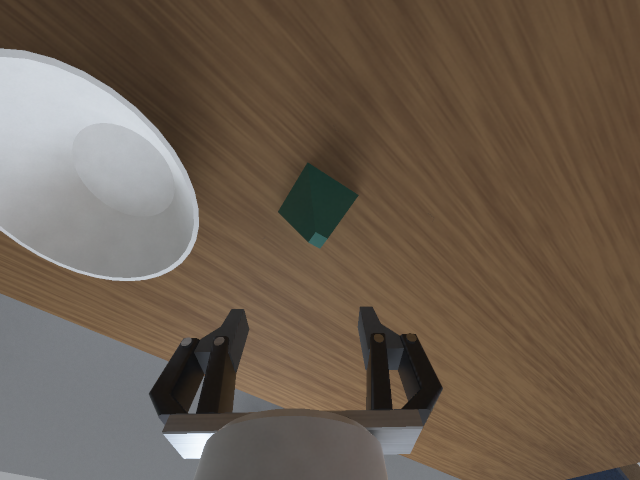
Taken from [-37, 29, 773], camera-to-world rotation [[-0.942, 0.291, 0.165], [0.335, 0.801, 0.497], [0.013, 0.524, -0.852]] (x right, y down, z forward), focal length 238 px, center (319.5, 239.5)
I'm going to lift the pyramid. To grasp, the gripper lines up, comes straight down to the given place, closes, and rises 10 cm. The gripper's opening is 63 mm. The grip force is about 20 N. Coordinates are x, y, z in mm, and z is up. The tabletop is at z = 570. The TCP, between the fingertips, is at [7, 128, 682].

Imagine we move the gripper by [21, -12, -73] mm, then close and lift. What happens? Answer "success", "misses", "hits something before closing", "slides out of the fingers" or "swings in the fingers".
hits something before closing

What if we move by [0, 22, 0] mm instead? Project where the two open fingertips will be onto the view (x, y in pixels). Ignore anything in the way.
[264, 342] and [367, 340]

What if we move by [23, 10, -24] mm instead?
[232, 308] and [324, 306]

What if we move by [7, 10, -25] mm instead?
[254, 301] and [346, 299]

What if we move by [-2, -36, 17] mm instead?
[199, 297] and [347, 294]
